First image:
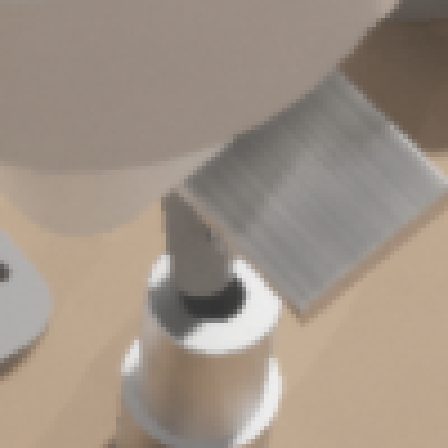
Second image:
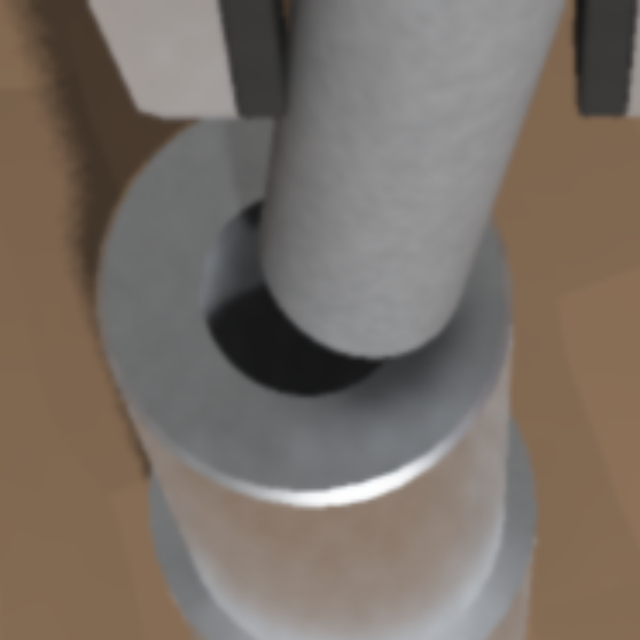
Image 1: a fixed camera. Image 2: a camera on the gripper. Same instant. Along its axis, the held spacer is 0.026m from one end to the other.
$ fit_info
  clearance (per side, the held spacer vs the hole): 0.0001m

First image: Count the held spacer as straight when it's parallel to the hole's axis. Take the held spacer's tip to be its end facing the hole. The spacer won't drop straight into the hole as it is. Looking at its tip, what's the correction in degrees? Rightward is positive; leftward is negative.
-8°

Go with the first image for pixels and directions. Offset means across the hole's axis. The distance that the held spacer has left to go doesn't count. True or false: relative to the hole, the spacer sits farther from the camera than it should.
True

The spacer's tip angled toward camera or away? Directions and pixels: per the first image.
toward

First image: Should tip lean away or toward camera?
away

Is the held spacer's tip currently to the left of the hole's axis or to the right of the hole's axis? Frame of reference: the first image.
left

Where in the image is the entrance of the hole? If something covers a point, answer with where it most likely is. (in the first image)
[214, 294]

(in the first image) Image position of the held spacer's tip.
[201, 270]

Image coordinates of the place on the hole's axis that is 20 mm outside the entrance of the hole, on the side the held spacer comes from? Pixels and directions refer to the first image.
[225, 220]

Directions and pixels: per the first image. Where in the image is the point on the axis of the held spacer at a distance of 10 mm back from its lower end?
[197, 225]

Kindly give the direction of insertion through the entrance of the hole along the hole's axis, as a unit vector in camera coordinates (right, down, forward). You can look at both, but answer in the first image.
[-0.01, 0.47, 0.88]

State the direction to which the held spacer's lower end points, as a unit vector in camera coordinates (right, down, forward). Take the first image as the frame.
[0.12, 0.59, 0.80]

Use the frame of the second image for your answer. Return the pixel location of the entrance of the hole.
[305, 293]

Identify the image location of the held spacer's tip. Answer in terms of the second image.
[363, 254]

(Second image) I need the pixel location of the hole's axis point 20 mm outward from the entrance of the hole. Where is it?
[254, 16]

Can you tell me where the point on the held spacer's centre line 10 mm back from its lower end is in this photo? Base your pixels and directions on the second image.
[395, 123]

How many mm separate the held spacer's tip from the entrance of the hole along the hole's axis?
3 mm

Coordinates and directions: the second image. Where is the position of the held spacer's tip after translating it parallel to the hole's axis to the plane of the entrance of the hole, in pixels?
[367, 287]

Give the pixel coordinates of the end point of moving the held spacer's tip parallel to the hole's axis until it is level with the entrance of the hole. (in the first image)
[200, 281]

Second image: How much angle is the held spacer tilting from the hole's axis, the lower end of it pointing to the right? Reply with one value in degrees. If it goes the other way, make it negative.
-11

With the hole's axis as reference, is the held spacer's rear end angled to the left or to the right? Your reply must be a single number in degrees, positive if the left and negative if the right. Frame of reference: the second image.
-11
